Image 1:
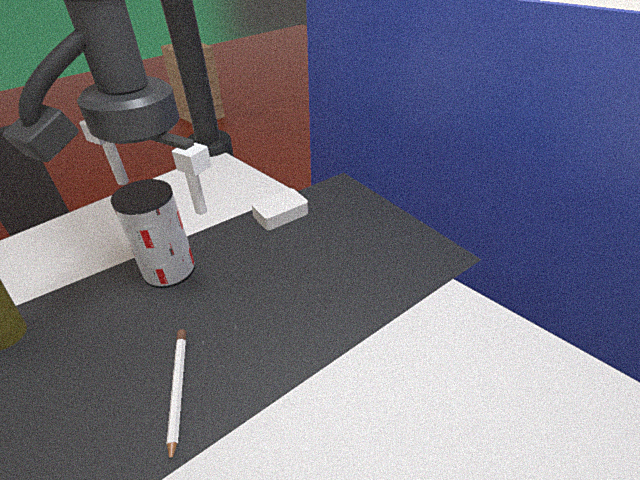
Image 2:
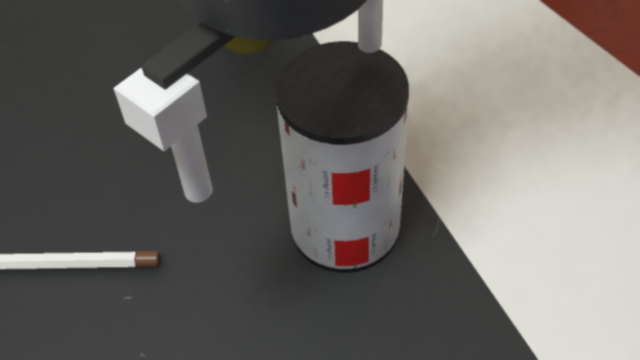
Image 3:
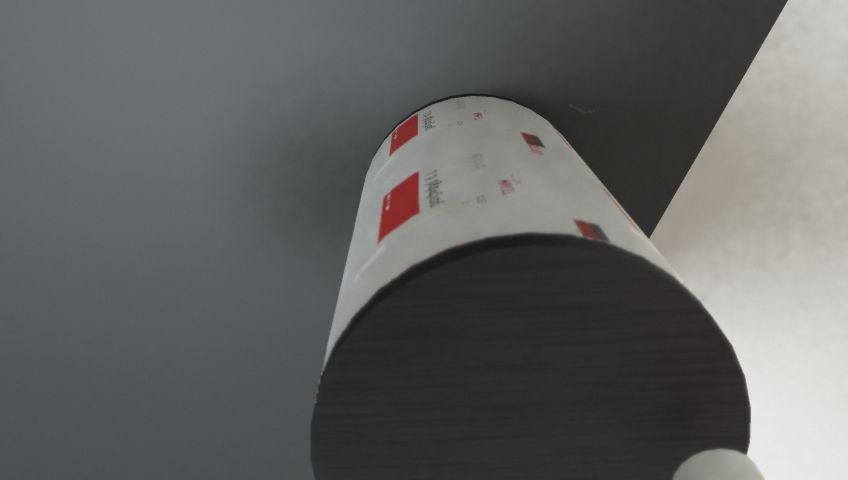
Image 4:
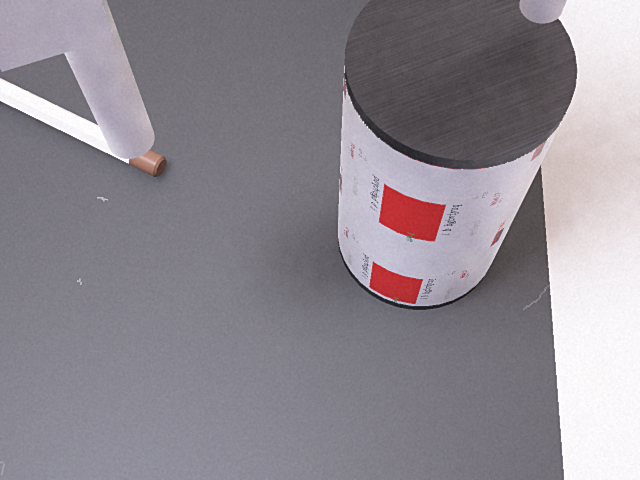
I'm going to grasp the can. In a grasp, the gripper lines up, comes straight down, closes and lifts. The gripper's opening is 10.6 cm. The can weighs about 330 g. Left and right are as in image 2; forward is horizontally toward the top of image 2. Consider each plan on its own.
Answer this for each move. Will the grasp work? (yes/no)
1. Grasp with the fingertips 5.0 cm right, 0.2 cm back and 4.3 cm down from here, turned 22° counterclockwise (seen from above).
no
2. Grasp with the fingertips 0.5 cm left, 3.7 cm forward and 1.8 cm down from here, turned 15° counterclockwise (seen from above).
no
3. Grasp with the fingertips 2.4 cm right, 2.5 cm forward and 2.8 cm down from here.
yes
